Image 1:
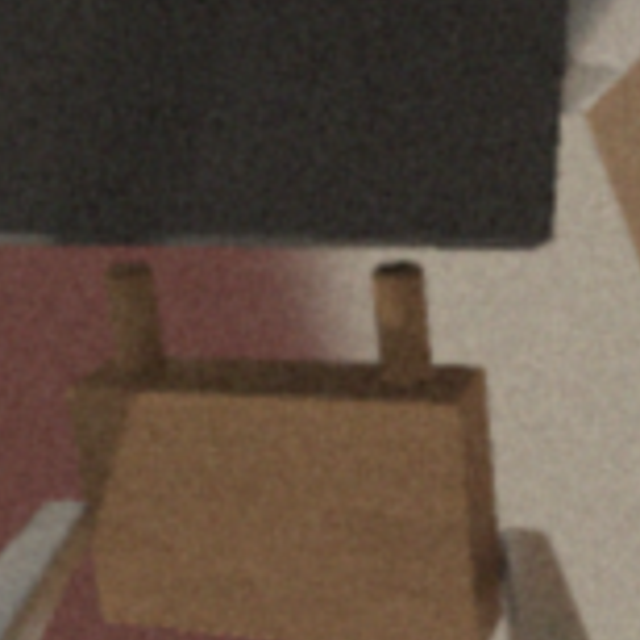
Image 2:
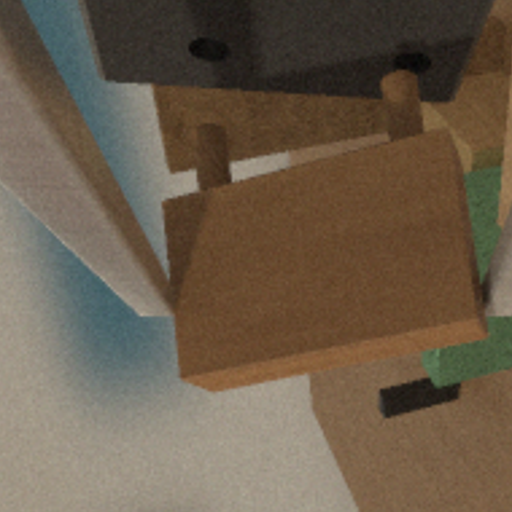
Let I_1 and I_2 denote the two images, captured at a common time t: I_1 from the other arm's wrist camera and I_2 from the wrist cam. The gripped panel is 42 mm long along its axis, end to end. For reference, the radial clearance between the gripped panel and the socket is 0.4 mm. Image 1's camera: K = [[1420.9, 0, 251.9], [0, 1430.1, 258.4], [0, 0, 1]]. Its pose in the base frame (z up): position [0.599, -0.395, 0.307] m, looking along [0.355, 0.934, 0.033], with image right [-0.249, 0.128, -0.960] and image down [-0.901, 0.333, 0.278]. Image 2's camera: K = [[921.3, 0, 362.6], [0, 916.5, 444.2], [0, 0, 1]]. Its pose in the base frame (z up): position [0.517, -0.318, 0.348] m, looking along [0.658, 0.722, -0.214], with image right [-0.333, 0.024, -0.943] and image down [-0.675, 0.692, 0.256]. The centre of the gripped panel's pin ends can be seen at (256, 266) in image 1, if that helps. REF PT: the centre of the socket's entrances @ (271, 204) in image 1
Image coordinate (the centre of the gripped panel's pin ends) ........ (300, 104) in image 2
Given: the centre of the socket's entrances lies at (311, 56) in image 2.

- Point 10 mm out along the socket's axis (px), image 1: (270, 295)
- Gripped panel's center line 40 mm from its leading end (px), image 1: (296, 599)
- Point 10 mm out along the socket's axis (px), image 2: (311, 114)
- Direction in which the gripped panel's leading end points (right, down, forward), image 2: [-0.13, -0.98, 0.16]
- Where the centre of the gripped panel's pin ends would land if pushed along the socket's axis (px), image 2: (301, 63)
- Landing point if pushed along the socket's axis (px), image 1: (256, 200)
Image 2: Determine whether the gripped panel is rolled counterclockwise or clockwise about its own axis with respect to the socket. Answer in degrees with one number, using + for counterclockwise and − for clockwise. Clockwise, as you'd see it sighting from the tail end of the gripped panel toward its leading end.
+23
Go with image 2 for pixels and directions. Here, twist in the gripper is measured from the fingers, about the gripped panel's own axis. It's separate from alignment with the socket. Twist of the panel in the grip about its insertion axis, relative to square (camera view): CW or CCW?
CCW
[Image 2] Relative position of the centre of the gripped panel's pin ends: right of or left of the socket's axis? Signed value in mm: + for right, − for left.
-1.7
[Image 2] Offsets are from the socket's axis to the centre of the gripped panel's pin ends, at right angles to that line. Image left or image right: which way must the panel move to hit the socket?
Image right
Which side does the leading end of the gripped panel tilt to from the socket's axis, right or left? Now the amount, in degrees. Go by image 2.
Left, 7°
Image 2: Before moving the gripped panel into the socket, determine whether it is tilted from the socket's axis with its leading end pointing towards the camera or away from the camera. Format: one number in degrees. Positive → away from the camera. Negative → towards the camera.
-1
